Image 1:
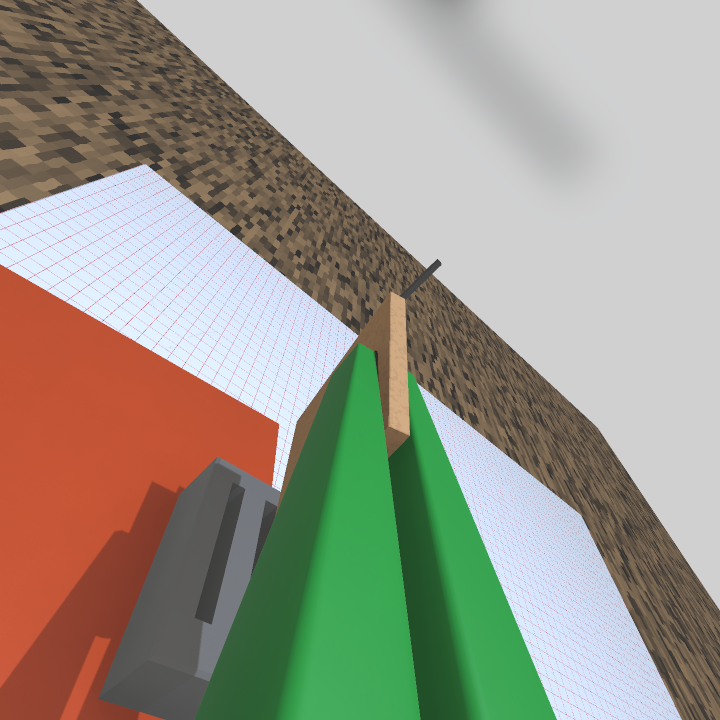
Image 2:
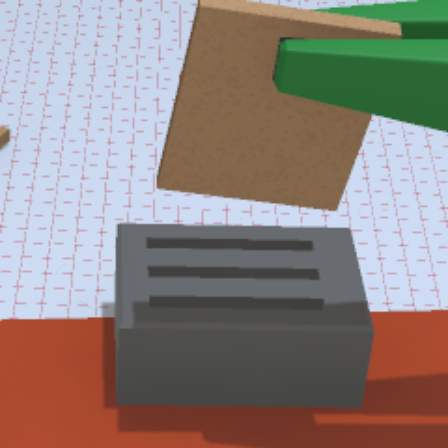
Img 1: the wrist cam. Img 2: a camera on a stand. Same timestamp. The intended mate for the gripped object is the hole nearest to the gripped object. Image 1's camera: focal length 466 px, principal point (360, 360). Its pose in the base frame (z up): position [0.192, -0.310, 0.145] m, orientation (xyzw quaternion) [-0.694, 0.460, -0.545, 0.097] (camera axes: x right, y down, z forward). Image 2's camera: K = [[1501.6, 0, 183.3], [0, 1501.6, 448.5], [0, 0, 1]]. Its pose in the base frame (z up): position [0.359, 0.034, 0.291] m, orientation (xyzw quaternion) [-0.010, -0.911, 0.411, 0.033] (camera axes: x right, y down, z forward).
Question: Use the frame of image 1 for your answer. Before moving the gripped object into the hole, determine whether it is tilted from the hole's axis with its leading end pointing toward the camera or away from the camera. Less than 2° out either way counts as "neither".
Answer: away
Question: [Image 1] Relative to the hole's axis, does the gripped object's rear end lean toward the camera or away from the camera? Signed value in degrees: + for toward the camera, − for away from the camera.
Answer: 12.3
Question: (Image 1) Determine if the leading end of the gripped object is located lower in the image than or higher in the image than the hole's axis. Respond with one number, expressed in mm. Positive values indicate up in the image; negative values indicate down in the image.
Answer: 0
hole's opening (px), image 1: (223, 543)
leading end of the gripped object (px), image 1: (290, 484)
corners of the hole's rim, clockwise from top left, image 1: (232, 482), (245, 488), (211, 624), (194, 617)
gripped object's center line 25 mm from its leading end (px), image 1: (322, 444)
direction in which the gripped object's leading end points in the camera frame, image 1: [-0.50, 0.66, 0.56]
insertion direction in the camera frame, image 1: [-0.67, 0.64, 0.39]
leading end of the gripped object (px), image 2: (247, 194)
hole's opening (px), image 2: (237, 302)
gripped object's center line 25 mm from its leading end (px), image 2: (265, 135)
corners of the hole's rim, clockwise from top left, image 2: (149, 295), (323, 298), (326, 309), (149, 307)
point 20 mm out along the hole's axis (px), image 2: (242, 253)
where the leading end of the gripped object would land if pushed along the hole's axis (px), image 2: (236, 303)
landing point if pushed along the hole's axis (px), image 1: (223, 543)
